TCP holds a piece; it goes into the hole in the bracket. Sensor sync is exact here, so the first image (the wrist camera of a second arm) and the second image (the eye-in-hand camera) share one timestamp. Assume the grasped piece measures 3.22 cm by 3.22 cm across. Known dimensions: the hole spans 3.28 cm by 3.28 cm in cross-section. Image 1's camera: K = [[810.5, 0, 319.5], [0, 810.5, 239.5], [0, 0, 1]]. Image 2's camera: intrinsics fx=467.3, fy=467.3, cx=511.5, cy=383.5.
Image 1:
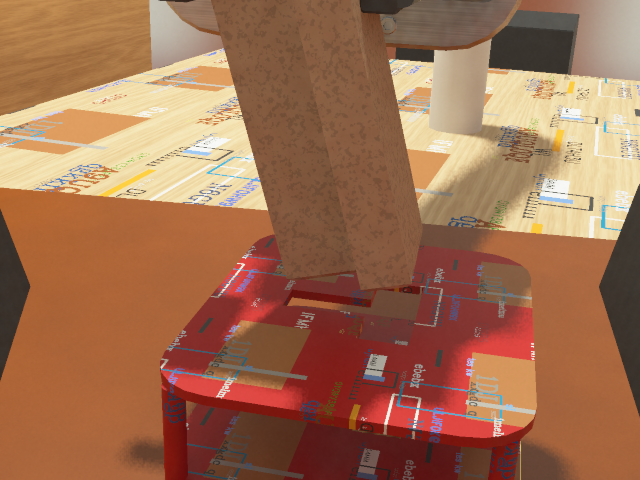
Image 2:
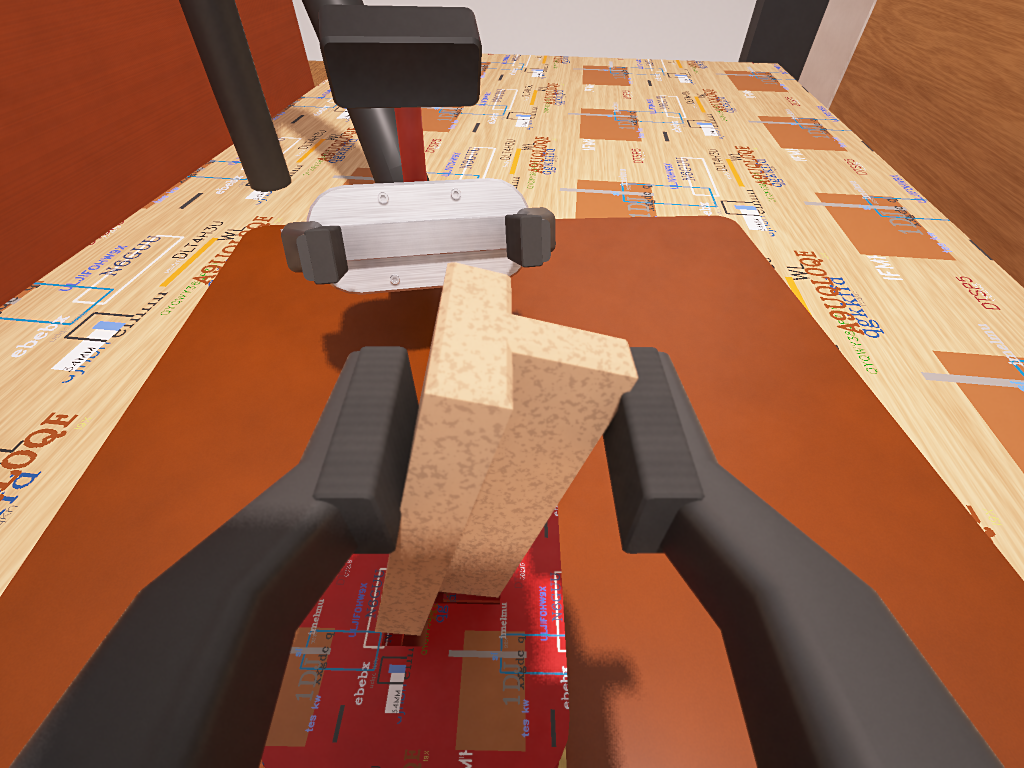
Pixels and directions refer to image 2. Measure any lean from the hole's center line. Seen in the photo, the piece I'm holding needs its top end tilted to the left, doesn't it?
Yes
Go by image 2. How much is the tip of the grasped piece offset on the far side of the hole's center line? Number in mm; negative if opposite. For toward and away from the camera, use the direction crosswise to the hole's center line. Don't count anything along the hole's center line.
-1
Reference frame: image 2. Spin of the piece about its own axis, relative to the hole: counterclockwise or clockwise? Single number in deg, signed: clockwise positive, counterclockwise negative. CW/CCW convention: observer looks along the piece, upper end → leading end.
-1
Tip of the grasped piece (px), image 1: (353, 267)
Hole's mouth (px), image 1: (351, 305)
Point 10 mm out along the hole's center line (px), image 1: (353, 268)
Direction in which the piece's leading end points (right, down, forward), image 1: [0.23, 0.91, 0.34]
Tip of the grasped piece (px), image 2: (443, 577)
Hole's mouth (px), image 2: (446, 586)
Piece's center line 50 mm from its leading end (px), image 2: (482, 480)
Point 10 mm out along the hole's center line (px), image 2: (443, 573)
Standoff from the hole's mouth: 10 mm
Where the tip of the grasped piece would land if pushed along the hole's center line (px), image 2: (446, 590)
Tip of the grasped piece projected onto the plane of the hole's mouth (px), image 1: (351, 303)
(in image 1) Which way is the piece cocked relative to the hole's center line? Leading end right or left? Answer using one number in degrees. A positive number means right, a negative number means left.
15
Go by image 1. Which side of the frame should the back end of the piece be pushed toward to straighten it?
Right
